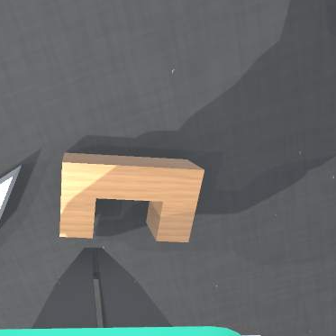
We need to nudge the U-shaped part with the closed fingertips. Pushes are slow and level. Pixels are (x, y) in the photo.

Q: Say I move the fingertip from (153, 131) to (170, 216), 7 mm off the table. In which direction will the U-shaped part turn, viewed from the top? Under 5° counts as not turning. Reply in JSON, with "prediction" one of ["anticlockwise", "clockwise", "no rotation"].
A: {"prediction": "clockwise"}
